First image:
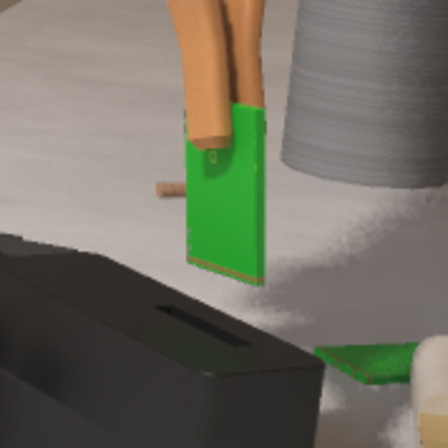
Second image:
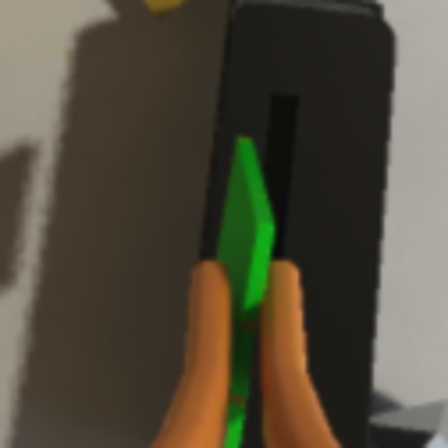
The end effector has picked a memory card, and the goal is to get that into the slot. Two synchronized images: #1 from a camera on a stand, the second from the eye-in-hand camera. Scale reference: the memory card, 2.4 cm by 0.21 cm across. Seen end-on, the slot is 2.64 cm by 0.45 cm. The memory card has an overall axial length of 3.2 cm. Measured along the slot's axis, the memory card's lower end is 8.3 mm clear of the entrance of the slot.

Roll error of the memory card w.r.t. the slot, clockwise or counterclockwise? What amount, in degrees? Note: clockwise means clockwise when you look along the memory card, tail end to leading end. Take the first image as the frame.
Clockwise, 3 deg
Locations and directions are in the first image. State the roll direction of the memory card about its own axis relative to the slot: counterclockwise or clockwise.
Clockwise
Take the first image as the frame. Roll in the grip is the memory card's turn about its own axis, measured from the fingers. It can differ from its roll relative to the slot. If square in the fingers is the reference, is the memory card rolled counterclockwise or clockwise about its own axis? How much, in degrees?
Clockwise, 11 deg
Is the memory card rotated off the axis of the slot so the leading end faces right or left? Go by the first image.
Right
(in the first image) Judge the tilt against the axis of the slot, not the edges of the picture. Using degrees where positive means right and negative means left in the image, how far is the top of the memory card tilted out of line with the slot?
-7°
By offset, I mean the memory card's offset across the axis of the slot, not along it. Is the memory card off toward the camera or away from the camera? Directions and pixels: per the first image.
away from the camera
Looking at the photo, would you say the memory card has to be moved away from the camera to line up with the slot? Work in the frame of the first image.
No
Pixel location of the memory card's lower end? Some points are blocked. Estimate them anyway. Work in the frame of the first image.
(225, 274)
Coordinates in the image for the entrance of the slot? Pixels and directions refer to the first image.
(202, 325)
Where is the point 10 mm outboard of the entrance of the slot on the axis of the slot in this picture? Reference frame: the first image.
(208, 272)
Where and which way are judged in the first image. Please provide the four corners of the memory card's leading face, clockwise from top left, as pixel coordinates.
(186, 263), (196, 262), (265, 285), (256, 286)
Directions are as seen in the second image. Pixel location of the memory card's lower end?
(229, 223)
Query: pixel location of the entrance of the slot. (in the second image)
(275, 184)
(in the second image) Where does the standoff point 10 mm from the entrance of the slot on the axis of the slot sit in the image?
(278, 202)
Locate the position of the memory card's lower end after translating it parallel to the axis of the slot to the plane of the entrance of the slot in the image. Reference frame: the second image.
(229, 207)
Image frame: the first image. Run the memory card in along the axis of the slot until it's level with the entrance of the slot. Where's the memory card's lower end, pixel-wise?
(220, 317)
